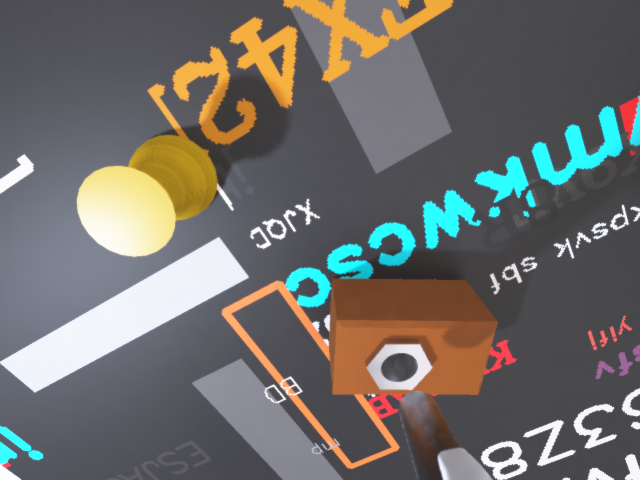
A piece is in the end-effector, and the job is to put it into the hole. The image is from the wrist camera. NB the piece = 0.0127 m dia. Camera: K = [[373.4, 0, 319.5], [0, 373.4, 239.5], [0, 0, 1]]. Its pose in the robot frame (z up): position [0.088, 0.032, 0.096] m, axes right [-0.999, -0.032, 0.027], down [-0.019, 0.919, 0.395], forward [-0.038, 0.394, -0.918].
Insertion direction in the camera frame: [-0.03, -0.39, 0.92]
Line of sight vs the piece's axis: 24°
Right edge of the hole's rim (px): (417, 362)
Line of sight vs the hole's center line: 44°
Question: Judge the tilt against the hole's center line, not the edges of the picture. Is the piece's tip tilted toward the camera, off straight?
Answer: No.
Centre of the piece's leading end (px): (418, 410)
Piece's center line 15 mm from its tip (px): (427, 432)
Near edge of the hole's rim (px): (394, 353)
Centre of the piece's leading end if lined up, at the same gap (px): (413, 411)
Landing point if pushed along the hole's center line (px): (403, 366)
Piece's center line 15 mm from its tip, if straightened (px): (432, 452)
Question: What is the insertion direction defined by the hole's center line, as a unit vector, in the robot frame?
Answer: [0.00, 0.00, -1.00]
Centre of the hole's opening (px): (399, 367)
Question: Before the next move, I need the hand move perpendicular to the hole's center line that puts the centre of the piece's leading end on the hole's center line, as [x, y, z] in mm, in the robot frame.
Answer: [1.6, 0.6, 0.0]
